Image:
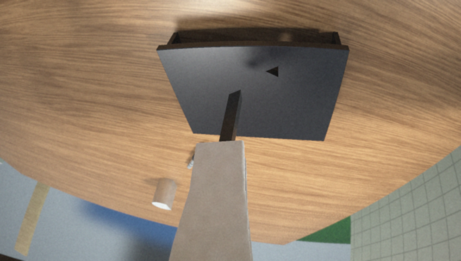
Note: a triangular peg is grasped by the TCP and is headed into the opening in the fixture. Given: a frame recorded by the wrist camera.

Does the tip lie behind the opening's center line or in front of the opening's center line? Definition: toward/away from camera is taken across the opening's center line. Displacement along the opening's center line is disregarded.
Behind

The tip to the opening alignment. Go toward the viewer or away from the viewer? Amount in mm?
Toward, 3 mm

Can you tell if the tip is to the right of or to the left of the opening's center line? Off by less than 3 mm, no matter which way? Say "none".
Left

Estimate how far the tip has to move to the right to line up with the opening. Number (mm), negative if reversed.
+18

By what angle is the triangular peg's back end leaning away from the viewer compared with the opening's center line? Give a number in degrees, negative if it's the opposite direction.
+0.5
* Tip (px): (237, 94)
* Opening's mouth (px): (273, 71)
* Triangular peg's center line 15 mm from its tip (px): (232, 117)
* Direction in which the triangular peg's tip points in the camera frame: [0.16, -0.82, 0.54]
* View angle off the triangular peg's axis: 48.6°
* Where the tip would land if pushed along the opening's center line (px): (241, 71)
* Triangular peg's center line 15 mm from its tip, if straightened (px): (232, 117)
